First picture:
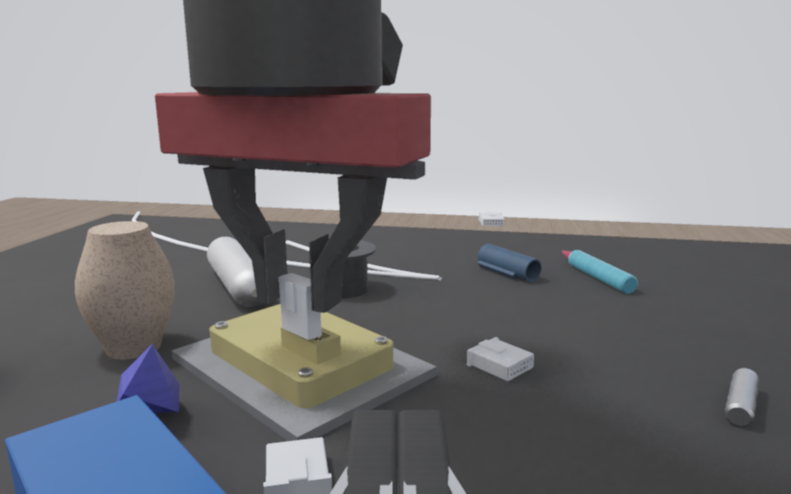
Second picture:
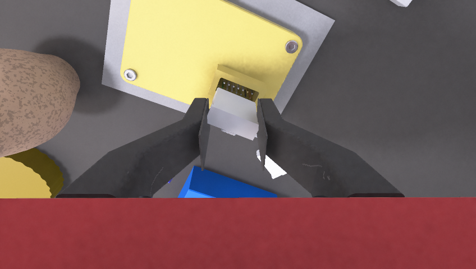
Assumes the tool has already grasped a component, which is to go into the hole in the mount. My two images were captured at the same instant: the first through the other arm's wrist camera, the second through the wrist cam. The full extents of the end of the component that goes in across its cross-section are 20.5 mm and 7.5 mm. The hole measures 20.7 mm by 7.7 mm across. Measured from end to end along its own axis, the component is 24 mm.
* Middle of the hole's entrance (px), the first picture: [310, 331]
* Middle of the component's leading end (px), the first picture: [301, 331]
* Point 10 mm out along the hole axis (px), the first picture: [309, 310]
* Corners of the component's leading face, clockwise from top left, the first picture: [281, 328], [295, 323], [322, 335], [308, 340]
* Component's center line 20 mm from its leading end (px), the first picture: [299, 288]
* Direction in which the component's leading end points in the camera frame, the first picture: [0.01, 0.98, 0.22]
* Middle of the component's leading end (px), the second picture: [234, 101]
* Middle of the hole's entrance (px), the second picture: [237, 91]
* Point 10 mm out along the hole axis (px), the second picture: [237, 100]
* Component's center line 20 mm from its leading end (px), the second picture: [233, 119]
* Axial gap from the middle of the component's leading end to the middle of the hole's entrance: 1.4 mm
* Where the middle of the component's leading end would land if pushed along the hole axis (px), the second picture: [234, 100]
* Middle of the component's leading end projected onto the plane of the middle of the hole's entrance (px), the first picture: [301, 334]
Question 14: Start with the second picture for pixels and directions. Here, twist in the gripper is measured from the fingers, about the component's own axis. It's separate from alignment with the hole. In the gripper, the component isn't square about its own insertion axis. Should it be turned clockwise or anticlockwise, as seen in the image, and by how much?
anticlockwise, 23°
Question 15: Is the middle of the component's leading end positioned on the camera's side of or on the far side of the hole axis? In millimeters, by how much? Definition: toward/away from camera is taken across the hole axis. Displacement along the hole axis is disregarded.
Far side, 4.4 mm
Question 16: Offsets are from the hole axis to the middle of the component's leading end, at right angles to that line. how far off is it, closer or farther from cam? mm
farther, 4.4 mm
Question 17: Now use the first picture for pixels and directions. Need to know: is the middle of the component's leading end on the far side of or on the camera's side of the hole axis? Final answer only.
Camera's side
